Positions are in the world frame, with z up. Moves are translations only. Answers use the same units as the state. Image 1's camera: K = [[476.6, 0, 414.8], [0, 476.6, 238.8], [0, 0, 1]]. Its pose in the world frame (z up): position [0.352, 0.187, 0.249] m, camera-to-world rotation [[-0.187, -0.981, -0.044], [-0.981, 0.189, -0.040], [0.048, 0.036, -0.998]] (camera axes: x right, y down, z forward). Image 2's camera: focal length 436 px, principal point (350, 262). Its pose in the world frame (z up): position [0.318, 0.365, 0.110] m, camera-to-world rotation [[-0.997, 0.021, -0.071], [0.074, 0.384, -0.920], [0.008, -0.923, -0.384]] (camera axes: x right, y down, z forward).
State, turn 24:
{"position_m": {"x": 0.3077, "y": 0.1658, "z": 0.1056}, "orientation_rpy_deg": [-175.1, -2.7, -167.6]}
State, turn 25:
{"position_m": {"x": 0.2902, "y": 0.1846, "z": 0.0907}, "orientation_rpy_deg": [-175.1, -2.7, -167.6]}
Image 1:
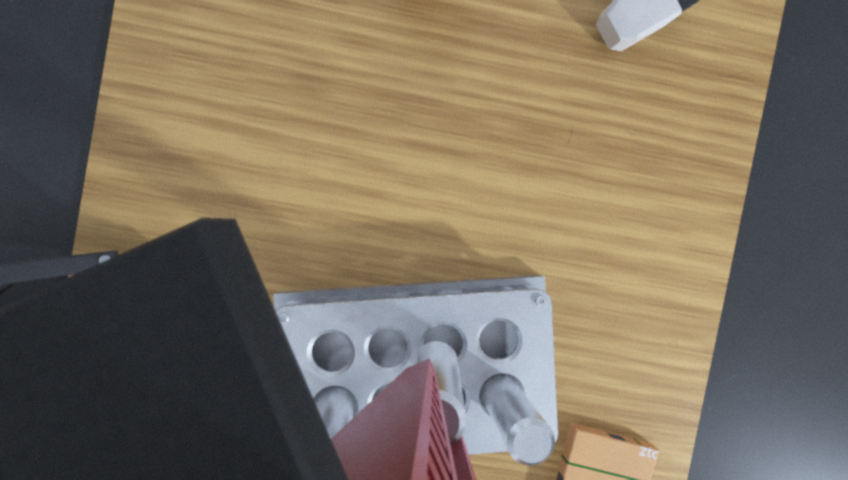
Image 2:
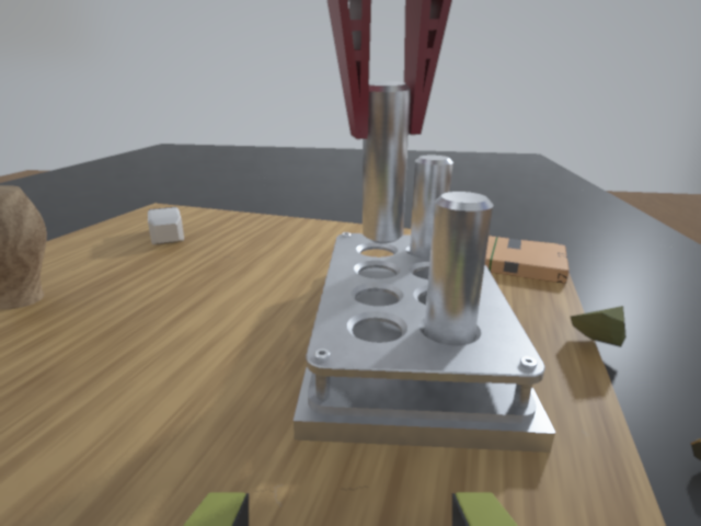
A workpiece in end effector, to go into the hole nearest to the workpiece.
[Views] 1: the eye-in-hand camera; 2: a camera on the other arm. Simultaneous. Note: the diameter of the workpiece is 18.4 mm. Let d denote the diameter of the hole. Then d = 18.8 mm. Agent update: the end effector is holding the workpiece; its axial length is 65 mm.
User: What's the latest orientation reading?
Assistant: [-175.1, -2.7, -167.6]

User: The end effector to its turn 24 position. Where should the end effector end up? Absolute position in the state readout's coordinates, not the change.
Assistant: {"x": 0.3077, "y": 0.1658, "z": 0.1056}

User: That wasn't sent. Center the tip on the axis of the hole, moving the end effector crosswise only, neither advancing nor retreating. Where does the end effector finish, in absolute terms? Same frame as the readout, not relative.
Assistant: {"x": 0.2914, "y": 0.1790, "z": 0.0907}
